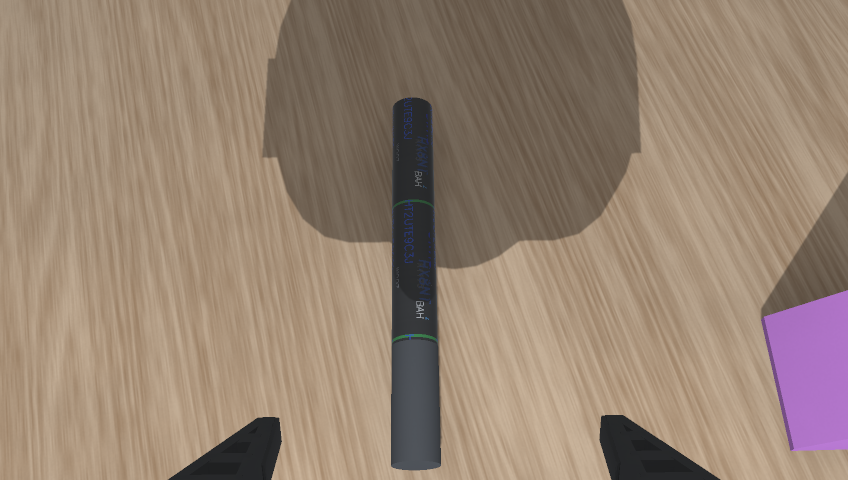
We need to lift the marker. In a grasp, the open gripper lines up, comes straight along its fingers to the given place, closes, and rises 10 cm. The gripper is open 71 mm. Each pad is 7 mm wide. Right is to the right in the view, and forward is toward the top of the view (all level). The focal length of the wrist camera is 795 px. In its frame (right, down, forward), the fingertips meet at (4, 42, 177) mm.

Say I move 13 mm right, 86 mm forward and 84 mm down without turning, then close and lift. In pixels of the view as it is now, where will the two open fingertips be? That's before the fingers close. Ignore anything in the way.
(378, 247) and (572, 245)

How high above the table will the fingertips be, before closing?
9 mm

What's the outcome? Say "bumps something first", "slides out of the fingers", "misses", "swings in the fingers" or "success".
success

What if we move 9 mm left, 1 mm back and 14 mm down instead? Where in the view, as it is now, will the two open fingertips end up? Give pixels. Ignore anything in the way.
(254, 446) and (553, 444)

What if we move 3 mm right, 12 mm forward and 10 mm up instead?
(292, 365) and (618, 363)
